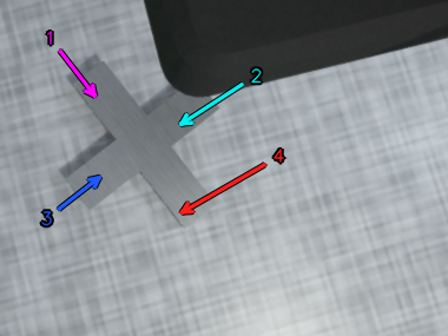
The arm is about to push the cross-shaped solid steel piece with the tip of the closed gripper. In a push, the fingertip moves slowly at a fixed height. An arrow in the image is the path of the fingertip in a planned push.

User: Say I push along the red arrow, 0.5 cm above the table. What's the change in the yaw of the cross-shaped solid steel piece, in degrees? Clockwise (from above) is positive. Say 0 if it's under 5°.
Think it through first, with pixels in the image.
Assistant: The push goes from [264, 164] to [182, 212].
In the image, it goes mostly left.
The center of mass is at [143, 143].
The push's line passes below the center of mass.
Pushing left, below the center of mass, turns it clockwise.
Answer: 22
